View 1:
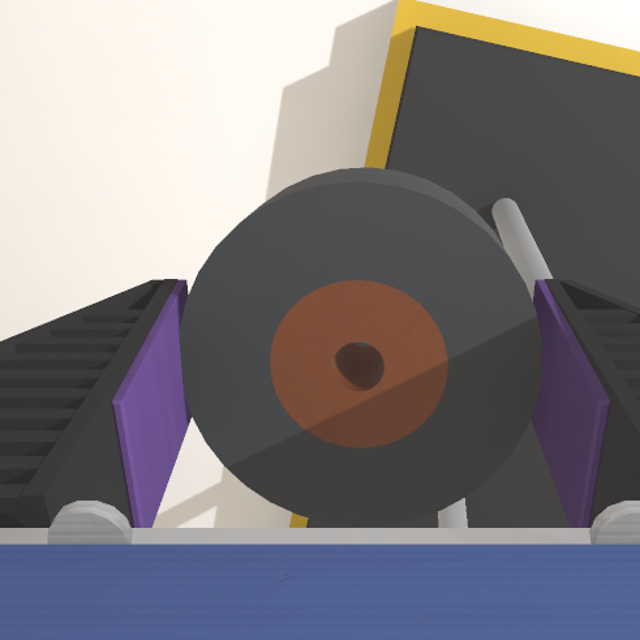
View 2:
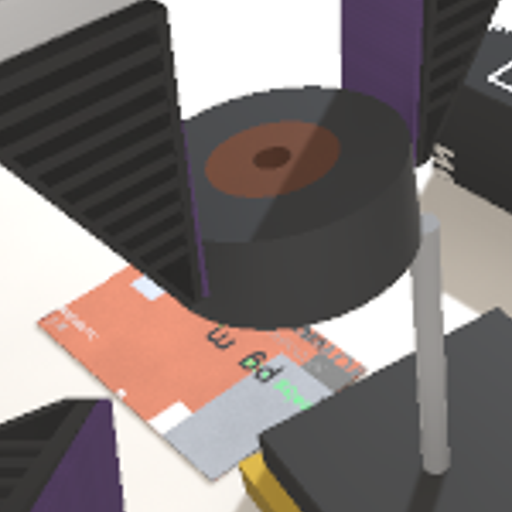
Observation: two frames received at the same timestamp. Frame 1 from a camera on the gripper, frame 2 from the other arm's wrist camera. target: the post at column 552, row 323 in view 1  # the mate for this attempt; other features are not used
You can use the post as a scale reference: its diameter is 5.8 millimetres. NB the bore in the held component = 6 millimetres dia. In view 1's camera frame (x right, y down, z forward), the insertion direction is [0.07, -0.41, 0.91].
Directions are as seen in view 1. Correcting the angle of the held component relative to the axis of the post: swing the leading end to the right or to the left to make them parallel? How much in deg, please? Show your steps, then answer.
Leading end at (365, 325)
10 mm back along its center line: (361, 349)
If it were straight, that would be at (360, 356)
The difference has a component of 2.1 px to the right
At about 8.07 px/mm, that's 2.1 / 8.07 = 0.3 mm
Its tail end leans asin(0.3 / 10) = 2° that way, so its leading end points to the left
Answer: 2 degrees right
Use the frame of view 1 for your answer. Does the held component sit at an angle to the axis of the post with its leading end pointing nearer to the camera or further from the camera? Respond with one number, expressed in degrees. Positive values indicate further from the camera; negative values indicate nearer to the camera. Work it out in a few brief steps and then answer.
If it were straight, the held component would be seen about 22° from end-on
It's seen about 17° from end-on
Its tail end leans 22 - 17 = 5° nearer to the camera, so its leading end points further from the camera
Answer: 5
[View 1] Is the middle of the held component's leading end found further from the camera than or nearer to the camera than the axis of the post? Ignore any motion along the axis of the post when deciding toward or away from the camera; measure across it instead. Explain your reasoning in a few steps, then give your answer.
View 1: leading end at (365, 325), post at (552, 323)
View 2: leading end at (293, 248), post at (423, 223)
Let g be the gap along the axis, d the offset away from view 1's camera, and s the offset to the right in view 1
s ≈ -25.7 mm
In view 1 it looks -9.1 mm out along the axis: 0.4 g + 0.88 d + 0.25 s = -9.1
In view 2 it looks -2.6 mm out along the axis: 0.78 g - 0.36 d + 0.51 s = -2.6
Solving: g = 10.0 mm, d = -7.6 mm
Answer: nearer
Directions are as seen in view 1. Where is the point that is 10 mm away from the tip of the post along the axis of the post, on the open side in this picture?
(564, 350)
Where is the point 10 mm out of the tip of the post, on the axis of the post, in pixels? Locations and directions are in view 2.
(420, 175)
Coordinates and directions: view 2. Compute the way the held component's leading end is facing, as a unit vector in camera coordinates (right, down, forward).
[0.13, 0.65, 0.74]
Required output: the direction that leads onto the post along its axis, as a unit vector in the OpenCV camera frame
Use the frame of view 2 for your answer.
[0.07, 0.60, 0.79]
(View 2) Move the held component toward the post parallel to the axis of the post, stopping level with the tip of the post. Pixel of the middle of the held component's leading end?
(301, 294)
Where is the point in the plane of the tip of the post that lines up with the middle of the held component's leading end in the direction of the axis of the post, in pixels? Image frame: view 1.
(369, 300)
